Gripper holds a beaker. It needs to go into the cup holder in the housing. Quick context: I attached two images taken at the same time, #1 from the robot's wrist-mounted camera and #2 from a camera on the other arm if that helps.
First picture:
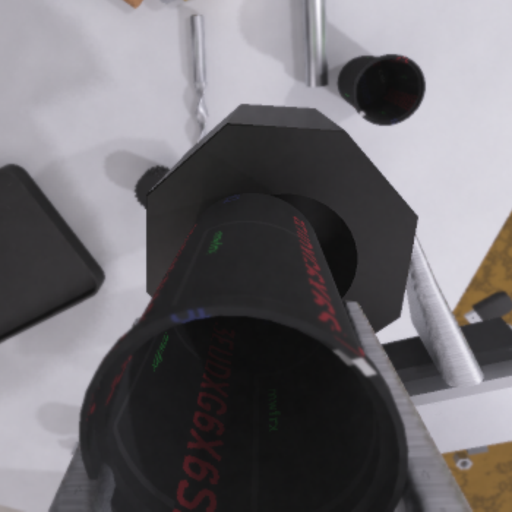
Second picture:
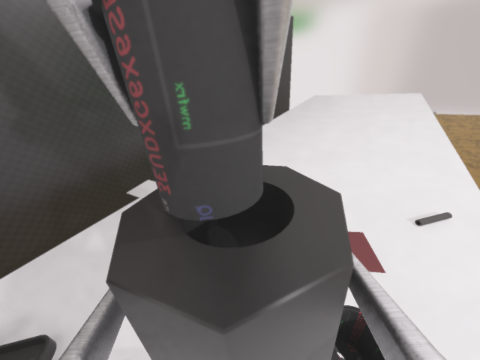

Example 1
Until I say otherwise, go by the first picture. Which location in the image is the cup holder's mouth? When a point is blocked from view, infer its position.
(285, 260)
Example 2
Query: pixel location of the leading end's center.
(252, 257)
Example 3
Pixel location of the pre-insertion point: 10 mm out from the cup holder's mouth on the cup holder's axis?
(287, 281)
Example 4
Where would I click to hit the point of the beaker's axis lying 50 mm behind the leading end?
(238, 443)
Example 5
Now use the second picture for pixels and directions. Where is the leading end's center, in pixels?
(213, 190)
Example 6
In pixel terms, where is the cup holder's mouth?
(235, 204)
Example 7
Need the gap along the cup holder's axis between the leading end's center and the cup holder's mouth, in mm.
3.4 mm
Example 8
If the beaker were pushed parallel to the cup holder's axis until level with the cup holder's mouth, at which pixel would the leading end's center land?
(214, 198)
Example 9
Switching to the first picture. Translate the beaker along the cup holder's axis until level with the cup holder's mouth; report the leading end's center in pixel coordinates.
(252, 251)
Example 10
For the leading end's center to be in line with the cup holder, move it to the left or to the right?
right
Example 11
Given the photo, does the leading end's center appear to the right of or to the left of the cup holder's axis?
left
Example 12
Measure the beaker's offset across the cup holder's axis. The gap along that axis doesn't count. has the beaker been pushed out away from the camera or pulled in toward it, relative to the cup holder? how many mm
pulled in toward the camera, 2.7 mm
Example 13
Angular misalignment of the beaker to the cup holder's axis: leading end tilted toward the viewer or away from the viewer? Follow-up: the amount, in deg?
away, 2°
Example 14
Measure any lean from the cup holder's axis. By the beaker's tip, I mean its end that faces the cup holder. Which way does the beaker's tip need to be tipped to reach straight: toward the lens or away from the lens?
Toward the lens, by 2°.
